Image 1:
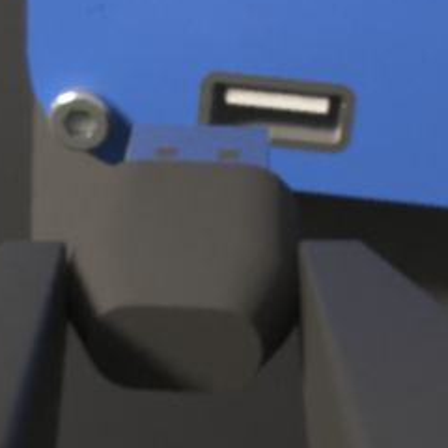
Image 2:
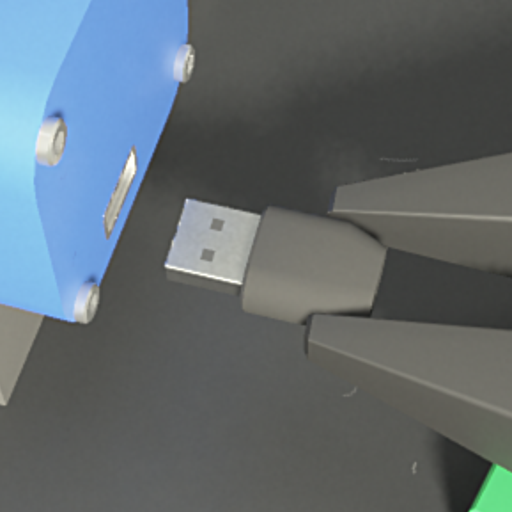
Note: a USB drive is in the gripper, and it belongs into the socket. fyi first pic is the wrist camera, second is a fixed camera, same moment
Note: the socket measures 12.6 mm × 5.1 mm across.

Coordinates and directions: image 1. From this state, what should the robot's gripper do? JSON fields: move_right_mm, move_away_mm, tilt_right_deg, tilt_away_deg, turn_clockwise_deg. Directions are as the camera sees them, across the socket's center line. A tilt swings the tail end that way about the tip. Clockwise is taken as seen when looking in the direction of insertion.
{"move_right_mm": 6.2, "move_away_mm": 0.7, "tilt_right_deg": -2, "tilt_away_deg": 0, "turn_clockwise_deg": 4}
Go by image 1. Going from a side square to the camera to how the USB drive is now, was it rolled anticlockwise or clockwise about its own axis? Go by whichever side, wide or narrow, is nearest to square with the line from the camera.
anticlockwise
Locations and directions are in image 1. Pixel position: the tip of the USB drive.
[201, 147]
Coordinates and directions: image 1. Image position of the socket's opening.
[275, 112]
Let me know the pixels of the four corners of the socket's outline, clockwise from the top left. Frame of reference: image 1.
[212, 81], [345, 95], [338, 143], [207, 129]
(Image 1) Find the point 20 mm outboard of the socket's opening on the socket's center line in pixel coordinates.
[265, 212]
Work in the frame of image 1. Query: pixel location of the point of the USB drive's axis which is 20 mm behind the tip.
[185, 265]
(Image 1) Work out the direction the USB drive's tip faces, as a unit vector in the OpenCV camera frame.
[0.07, -0.48, 0.88]
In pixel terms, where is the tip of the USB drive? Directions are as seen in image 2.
[176, 238]
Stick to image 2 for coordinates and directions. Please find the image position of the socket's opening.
[120, 192]
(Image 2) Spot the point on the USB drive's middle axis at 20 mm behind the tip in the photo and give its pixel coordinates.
[305, 268]
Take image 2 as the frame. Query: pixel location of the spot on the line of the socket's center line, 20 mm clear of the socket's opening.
[245, 223]
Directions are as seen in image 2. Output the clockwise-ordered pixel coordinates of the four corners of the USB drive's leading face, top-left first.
[186, 197], [188, 212], [166, 280], [164, 266]
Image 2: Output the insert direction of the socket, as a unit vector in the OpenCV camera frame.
[-0.96, -0.24, 0.12]
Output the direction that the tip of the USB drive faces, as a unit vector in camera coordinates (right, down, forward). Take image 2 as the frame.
[-0.97, -0.22, 0.10]
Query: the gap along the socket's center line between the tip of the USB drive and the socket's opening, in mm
11
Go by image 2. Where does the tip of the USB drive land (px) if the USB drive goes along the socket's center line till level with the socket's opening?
[106, 221]
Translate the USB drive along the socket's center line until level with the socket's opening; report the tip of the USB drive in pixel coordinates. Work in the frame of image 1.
[212, 96]
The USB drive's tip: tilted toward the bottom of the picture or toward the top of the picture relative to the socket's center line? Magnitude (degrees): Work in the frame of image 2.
1° down
